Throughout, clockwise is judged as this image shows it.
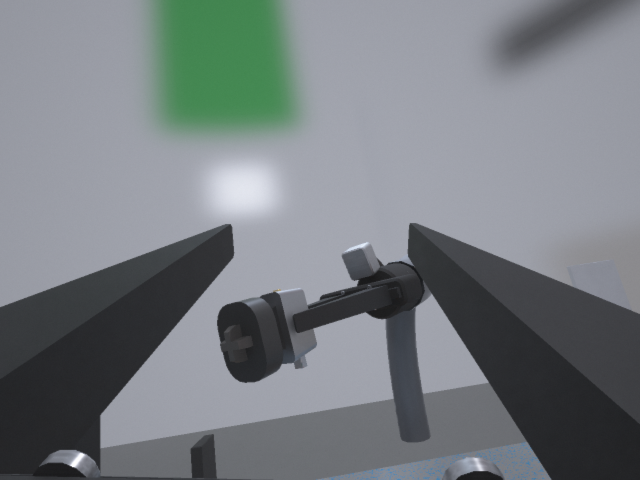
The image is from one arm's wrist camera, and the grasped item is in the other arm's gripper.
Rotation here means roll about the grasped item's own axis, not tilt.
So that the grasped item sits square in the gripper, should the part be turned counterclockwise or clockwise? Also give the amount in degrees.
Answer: 0 degrees
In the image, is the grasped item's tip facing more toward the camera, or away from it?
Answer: Toward
